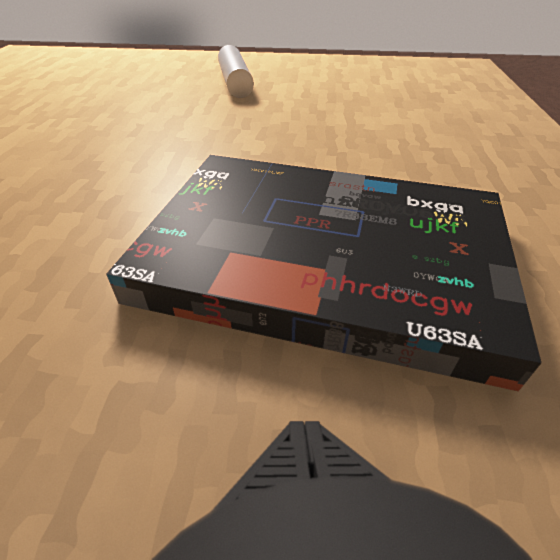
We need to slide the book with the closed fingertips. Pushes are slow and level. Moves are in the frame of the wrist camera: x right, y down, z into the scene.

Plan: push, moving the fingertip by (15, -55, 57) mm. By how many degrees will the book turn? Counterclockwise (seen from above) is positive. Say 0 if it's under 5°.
0
